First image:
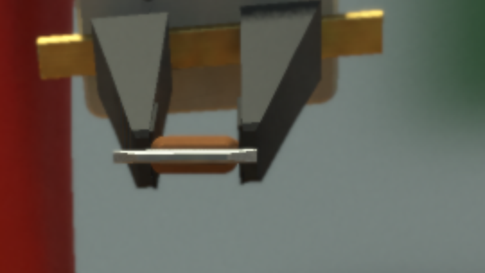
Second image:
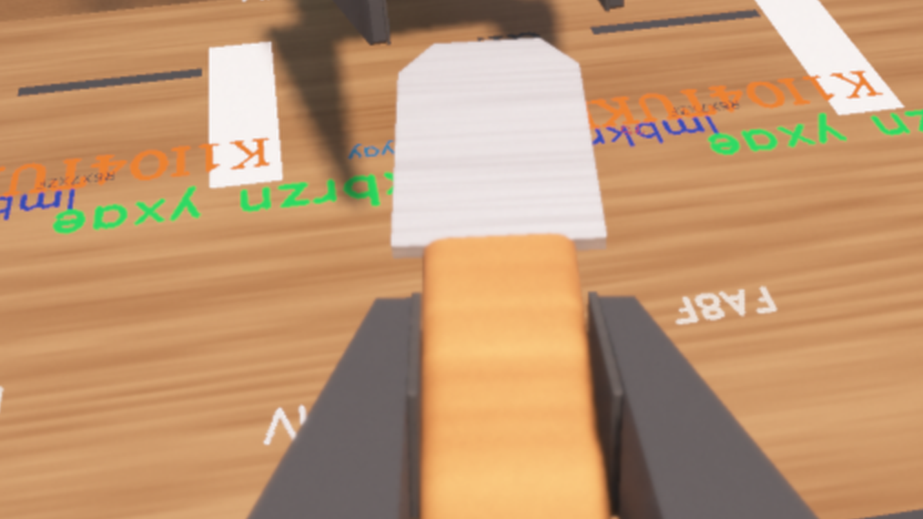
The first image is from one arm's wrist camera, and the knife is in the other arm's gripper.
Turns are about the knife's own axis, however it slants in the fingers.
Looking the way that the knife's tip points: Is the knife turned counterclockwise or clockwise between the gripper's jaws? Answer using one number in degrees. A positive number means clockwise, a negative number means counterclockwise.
-3
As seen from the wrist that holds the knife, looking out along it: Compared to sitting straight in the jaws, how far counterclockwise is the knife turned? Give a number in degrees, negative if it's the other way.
+3
